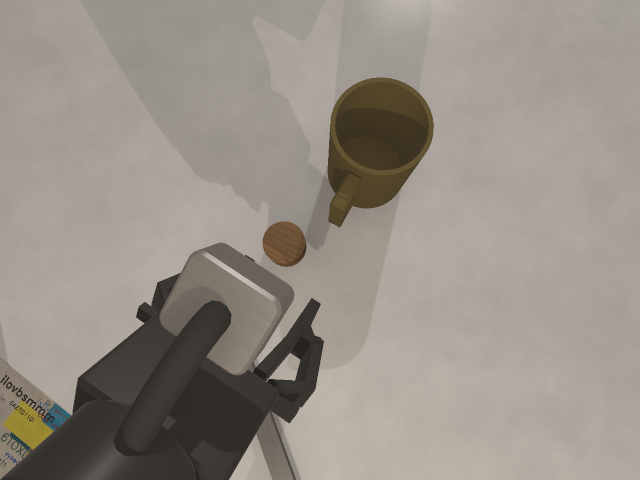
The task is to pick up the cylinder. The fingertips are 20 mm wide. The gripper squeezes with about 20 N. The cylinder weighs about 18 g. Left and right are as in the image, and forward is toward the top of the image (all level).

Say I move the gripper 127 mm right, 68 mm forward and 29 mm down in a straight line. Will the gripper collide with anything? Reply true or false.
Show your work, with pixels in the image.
Path of the gripper's tip: (278, 287) to (428, 210)
Height above the table: 54 mm to 25 mm
After 75 mm, a finger hits the mug at (329, 215).
Answer: true
